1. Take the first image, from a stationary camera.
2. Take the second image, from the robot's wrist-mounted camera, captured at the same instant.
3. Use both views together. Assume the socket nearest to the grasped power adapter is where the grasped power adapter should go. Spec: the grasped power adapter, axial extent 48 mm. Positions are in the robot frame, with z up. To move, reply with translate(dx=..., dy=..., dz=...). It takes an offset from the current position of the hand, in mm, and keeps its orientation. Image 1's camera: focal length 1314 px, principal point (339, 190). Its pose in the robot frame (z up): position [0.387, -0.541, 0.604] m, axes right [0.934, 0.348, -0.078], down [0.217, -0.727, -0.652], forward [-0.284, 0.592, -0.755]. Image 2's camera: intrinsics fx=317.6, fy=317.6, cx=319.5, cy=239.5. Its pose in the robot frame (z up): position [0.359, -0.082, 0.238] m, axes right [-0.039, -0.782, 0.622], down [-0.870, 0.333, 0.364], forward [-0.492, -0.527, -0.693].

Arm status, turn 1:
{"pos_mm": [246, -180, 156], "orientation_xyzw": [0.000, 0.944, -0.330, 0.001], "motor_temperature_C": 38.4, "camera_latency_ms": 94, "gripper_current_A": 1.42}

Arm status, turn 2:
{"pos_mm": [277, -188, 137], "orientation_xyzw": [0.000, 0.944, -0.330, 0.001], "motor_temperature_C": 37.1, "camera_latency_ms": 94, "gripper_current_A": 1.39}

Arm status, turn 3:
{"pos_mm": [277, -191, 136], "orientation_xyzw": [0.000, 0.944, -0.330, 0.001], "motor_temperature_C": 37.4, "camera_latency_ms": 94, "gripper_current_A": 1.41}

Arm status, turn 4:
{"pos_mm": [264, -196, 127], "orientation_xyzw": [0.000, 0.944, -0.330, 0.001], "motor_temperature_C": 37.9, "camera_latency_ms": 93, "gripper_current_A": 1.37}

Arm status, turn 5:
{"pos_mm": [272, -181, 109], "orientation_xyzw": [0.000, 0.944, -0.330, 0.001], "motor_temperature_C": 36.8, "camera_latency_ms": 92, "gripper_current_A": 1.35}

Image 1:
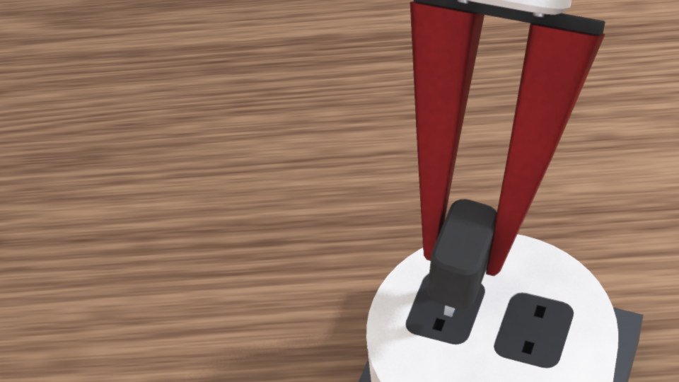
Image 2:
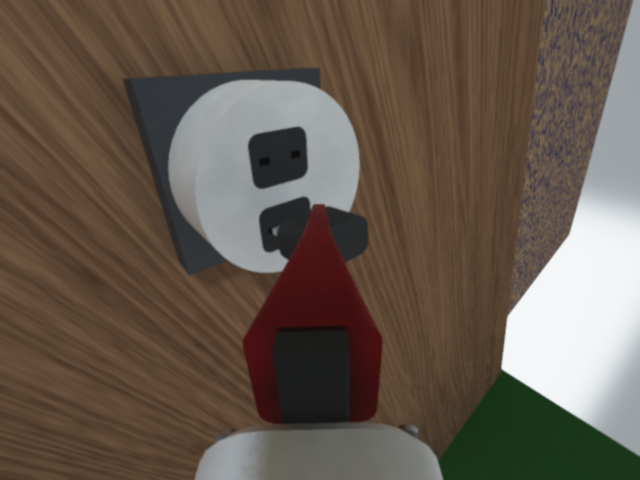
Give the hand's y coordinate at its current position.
-181
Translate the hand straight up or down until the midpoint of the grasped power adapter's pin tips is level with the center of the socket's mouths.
translate(dx=0, dy=0, dz=-10)
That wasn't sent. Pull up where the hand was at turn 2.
[277, -188, 137]
